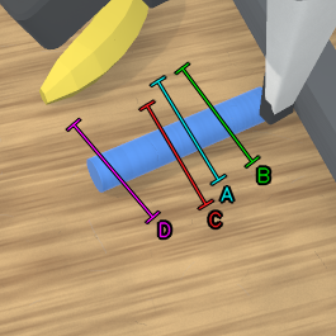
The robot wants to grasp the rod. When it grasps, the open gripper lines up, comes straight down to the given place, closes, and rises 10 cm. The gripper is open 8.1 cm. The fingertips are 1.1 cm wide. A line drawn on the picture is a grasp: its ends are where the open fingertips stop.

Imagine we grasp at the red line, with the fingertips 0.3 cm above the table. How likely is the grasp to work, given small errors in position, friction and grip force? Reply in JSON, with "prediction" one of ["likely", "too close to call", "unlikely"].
{"prediction": "likely"}
